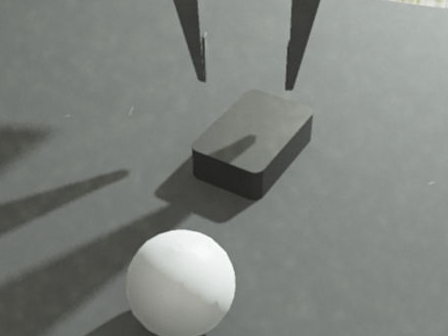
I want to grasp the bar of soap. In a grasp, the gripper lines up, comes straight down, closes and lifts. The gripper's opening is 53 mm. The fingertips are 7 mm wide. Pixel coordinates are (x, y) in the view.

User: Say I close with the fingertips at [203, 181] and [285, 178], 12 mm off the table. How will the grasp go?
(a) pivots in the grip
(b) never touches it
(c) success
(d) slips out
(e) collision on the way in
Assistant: d
